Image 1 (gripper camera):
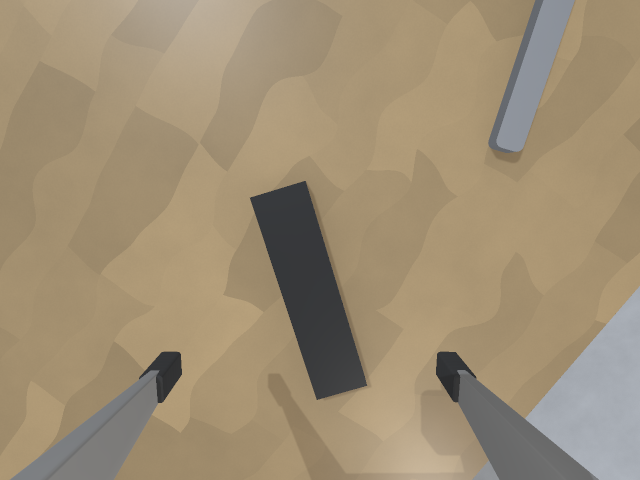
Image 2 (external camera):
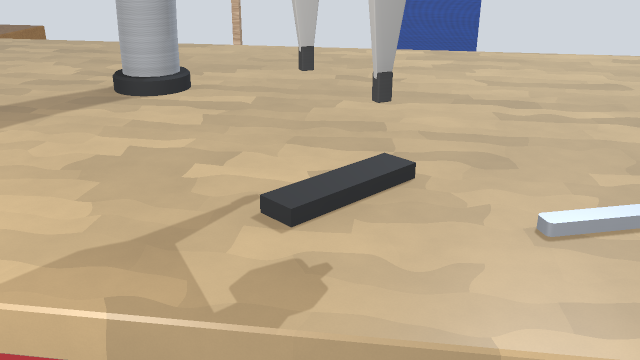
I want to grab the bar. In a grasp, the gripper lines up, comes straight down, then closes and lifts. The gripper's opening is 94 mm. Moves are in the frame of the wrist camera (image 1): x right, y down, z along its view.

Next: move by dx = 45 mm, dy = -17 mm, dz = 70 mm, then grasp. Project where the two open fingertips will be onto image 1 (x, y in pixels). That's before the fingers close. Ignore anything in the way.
[309, 289] and [474, 290]

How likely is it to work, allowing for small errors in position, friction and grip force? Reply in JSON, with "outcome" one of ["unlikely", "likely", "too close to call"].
{"outcome": "unlikely"}

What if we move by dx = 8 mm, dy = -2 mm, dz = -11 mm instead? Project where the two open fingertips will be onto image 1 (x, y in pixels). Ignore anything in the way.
[194, 367] and [470, 367]

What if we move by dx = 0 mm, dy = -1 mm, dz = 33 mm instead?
[209, 337] and [413, 337]

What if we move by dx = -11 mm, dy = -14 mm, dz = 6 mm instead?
[160, 322] and [403, 322]

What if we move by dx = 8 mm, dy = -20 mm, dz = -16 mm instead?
[187, 317] and [475, 318]
